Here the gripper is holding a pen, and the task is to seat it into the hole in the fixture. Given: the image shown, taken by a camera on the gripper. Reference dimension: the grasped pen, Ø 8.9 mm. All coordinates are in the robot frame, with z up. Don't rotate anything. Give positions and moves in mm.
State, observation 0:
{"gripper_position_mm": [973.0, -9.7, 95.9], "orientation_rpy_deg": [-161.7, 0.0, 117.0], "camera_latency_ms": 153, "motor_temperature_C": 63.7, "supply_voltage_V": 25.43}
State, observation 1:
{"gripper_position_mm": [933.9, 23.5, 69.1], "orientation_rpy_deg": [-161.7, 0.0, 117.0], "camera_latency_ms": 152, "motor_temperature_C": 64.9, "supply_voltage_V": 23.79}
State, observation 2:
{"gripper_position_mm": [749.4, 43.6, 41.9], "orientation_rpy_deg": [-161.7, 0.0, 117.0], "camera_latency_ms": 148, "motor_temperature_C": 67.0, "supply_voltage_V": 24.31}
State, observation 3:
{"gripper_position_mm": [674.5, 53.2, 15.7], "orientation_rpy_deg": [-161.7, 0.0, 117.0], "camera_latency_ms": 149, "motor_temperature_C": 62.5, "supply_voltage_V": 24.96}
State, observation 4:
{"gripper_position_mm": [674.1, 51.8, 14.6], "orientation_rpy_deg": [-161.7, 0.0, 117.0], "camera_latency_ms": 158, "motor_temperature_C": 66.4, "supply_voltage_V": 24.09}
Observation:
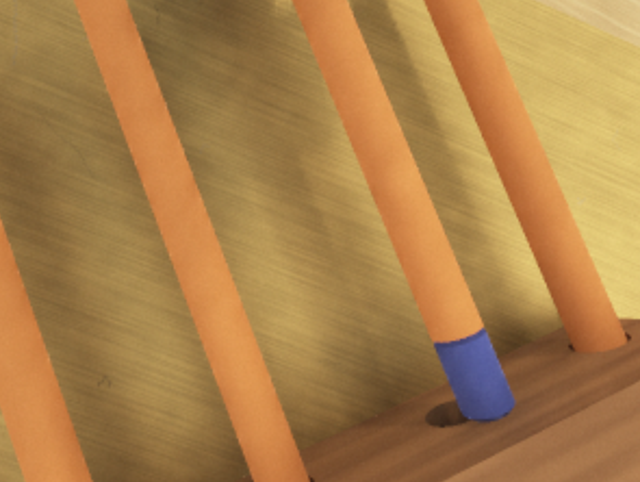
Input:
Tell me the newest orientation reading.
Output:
[-161.7, 0.0, 117.0]

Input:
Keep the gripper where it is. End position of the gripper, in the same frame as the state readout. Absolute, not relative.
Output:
[674.1, 51.8, 14.6]
